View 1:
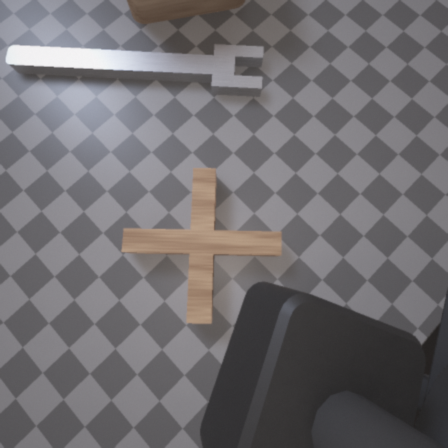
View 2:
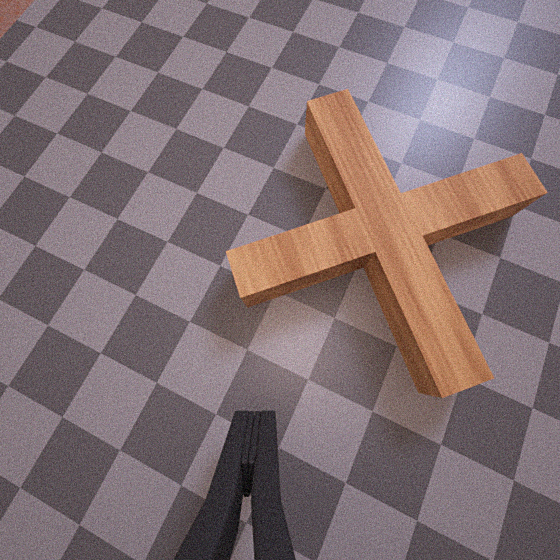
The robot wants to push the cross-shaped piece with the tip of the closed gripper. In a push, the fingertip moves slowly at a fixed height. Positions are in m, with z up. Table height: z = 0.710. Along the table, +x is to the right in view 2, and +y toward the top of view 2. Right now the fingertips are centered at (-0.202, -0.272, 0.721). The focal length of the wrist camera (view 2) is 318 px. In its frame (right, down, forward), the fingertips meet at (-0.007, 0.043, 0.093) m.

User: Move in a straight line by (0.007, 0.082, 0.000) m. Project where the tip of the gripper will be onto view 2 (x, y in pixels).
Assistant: (278, 179)

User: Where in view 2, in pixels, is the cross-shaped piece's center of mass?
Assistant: (381, 232)

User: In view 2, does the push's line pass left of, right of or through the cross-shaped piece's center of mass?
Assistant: Left of it

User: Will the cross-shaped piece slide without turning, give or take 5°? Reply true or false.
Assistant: false
